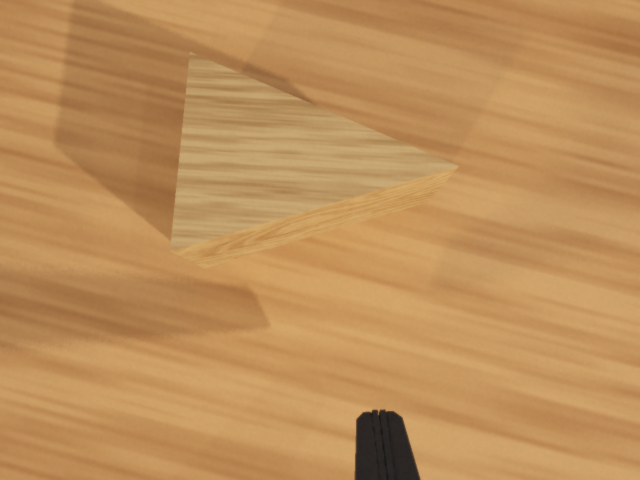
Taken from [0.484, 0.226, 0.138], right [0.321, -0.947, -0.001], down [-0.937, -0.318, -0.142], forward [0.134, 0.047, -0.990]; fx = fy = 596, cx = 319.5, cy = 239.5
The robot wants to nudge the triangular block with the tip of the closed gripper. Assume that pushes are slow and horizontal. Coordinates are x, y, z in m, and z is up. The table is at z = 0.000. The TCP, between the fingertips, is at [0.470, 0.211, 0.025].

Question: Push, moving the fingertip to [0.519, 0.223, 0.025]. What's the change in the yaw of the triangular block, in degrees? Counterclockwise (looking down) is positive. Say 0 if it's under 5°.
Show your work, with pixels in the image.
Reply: The push goes from [378, 422] to [395, 156].
In the image, it goes mostly up.
The center of mass is at [278, 176]. Projected to the push's height, it's at [275, 164].
The push's line passes right of the center of mass.
Pushing up, right of the center of mass, turns it counterclockwise.
Answer: 18

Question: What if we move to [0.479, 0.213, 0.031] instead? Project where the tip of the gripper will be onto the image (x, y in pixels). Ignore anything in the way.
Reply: [387, 376]

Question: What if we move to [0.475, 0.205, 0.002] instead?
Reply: [397, 393]

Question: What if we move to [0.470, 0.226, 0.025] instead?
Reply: [298, 394]

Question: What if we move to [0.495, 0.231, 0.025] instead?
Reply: [317, 259]
